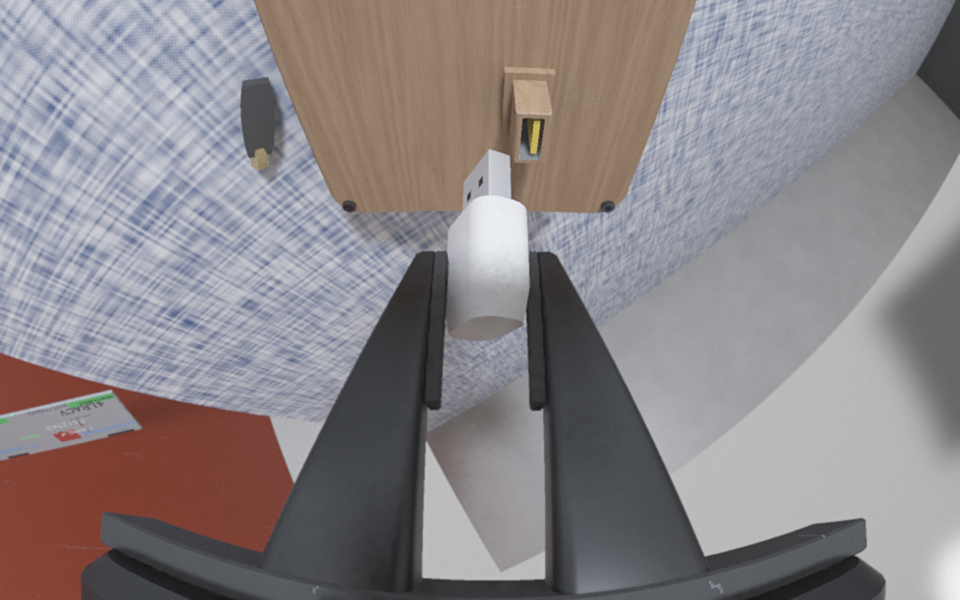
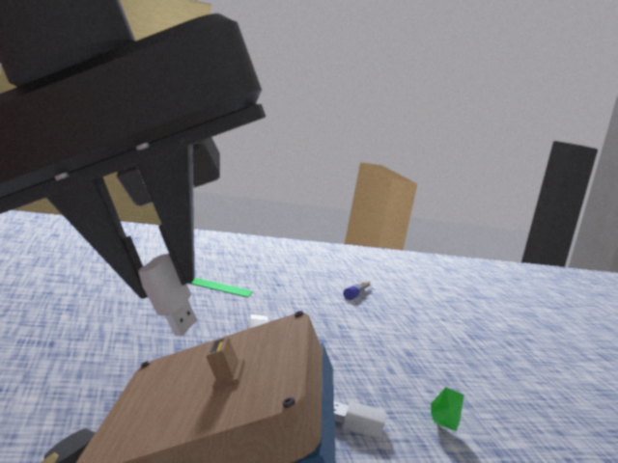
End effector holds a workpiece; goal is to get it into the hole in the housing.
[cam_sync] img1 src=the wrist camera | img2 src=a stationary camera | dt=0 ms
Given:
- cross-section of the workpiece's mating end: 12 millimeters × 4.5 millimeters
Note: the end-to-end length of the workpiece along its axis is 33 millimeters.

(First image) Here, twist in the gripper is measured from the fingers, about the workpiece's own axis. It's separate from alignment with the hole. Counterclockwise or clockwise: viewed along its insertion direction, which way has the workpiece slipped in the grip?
It has slipped clockwise in the grip.

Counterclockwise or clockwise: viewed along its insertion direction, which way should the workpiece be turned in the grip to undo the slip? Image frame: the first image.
It should be turned counterclockwise in the grip.

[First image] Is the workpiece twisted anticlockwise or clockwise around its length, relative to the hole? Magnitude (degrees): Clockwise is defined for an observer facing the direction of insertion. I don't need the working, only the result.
26.1 deg clockwise

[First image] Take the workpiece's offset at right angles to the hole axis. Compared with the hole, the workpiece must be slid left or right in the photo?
Right

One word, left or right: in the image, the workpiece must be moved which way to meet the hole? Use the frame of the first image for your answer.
right

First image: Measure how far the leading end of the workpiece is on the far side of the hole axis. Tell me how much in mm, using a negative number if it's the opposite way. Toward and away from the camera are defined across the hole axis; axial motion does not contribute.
-2.5

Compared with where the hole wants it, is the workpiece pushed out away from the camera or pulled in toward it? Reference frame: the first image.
Pulled in

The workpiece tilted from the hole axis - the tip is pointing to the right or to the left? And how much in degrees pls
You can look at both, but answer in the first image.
0.7 deg right

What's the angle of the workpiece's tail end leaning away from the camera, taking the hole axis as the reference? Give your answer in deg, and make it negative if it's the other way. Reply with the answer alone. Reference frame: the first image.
6.8
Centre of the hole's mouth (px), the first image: [531, 140]
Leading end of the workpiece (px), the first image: [485, 169]
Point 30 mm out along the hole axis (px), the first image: [542, 253]
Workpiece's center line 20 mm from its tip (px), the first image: [484, 259]
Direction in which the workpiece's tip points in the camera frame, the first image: [0.01, -0.94, 0.34]
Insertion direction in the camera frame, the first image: [0.01, -0.89, 0.45]
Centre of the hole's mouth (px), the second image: [217, 345]
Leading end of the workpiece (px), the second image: [186, 328]
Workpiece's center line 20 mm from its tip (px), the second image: [167, 288]
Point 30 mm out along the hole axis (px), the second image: [190, 282]
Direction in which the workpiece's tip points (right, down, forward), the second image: [0.34, 0.88, 0.32]
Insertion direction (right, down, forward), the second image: [0.34, 0.92, 0.21]
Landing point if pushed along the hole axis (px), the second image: [196, 350]
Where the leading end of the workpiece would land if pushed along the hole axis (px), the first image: [485, 133]
